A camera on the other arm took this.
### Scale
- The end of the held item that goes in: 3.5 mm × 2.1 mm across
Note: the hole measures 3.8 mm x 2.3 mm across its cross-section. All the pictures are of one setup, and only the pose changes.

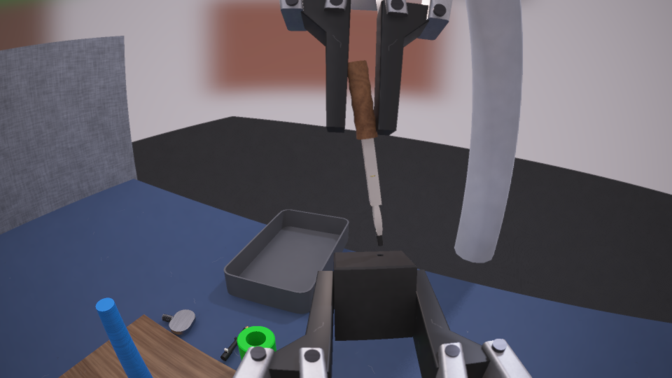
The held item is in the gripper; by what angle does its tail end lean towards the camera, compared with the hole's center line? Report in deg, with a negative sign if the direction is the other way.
+14
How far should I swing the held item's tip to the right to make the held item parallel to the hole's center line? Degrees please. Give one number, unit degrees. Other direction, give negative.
-6
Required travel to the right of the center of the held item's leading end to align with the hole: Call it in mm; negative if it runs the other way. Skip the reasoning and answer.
+0.1
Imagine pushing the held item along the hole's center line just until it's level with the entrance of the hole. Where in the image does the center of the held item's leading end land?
(380, 255)

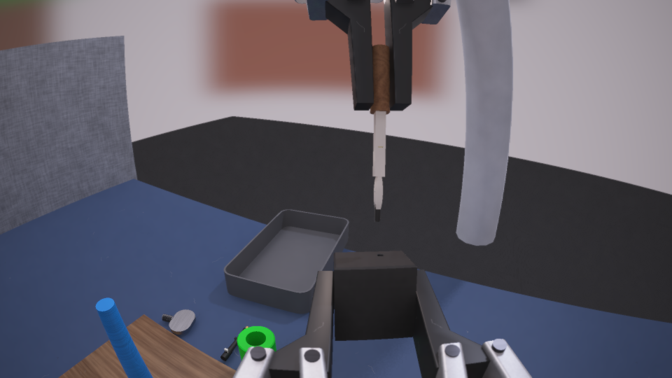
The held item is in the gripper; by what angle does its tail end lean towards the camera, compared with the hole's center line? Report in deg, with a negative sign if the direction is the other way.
0
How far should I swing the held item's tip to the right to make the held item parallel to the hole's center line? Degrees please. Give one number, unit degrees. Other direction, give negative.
+2
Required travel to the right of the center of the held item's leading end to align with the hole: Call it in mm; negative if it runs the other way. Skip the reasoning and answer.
+1.3
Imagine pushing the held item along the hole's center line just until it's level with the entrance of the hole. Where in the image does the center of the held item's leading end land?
(376, 255)

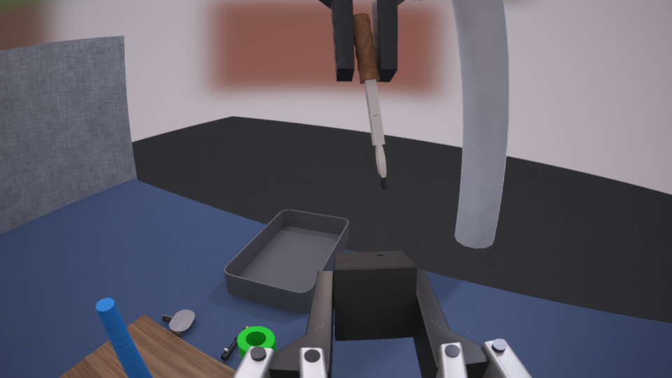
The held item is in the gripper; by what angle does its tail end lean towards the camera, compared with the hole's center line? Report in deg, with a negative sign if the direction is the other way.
+5
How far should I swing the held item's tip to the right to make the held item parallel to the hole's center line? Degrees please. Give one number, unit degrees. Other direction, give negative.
-7
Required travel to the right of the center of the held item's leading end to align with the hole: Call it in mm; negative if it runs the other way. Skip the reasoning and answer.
-1.4
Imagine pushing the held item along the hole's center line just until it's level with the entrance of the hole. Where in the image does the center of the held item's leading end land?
(383, 254)

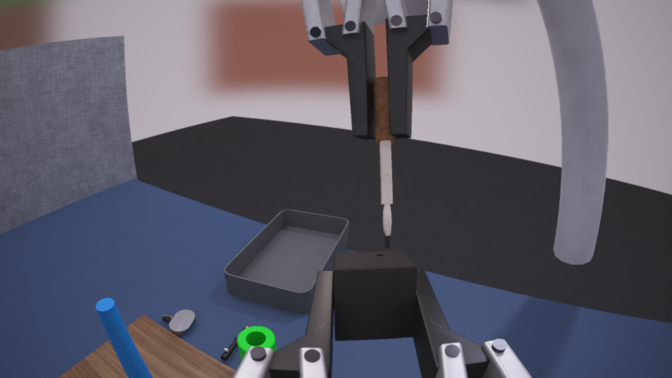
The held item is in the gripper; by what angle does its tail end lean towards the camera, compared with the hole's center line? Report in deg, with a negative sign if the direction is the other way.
-7
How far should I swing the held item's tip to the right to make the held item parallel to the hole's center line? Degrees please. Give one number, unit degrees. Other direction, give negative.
-1
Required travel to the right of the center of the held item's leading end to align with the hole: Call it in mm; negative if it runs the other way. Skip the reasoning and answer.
-2.7
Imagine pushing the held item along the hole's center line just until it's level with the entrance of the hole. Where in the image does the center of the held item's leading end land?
(387, 254)

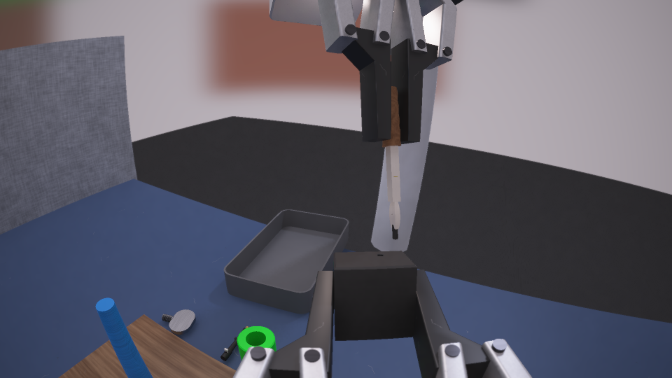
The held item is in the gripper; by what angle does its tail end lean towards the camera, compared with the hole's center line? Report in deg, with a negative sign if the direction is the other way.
0
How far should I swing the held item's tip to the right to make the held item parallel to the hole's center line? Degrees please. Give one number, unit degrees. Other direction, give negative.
-2
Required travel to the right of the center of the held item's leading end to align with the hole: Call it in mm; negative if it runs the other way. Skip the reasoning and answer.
-6.1
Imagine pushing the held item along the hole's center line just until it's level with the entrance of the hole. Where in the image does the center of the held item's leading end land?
(395, 243)

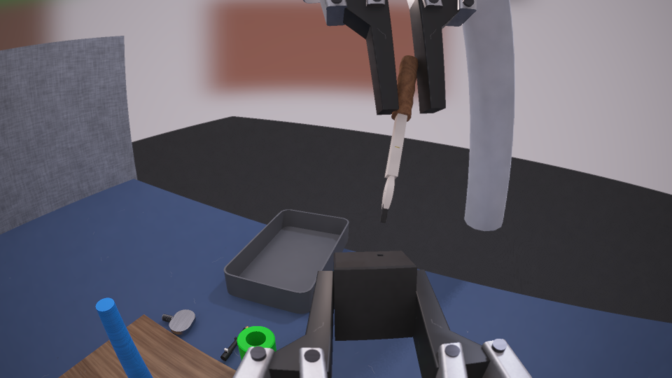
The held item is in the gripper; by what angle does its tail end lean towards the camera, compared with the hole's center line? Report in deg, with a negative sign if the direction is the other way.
-14
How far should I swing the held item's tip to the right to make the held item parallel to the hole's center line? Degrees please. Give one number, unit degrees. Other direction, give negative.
+11
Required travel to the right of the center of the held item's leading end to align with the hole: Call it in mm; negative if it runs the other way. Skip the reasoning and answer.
-0.8
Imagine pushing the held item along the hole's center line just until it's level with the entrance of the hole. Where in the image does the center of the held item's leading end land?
(382, 259)

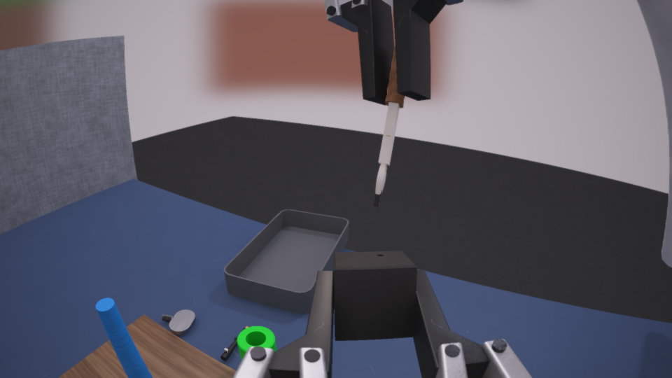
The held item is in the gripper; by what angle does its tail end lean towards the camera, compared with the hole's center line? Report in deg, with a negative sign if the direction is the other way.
-3
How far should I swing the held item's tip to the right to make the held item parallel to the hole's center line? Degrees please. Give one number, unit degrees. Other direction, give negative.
+11
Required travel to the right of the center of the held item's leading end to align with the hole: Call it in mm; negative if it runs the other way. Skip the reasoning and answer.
+1.8
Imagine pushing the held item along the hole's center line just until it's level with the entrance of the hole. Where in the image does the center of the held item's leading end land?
(375, 252)

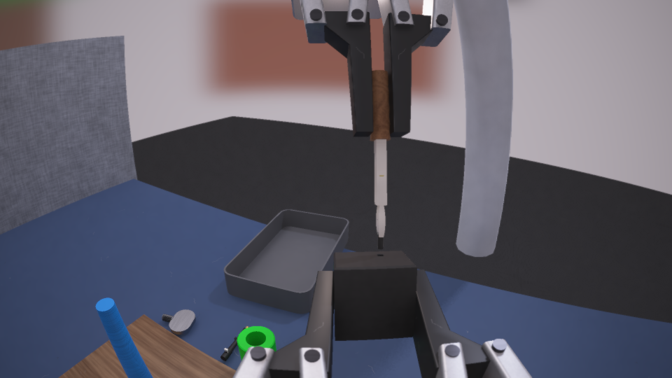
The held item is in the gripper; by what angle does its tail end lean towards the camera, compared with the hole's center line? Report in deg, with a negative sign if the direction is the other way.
0
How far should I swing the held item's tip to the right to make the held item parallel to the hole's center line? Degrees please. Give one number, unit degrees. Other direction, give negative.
0
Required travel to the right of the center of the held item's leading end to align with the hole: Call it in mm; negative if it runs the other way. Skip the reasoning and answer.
0.0
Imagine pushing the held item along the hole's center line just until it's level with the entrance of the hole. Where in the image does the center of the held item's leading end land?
(380, 255)
